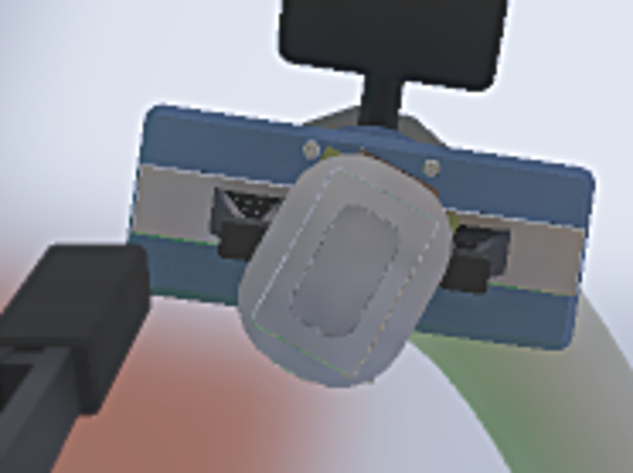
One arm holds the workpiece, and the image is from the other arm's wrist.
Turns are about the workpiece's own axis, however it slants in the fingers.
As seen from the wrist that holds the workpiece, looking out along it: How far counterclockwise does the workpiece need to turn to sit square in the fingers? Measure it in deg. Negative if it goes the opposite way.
-21

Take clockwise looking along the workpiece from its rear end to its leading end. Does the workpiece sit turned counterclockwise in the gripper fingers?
Yes
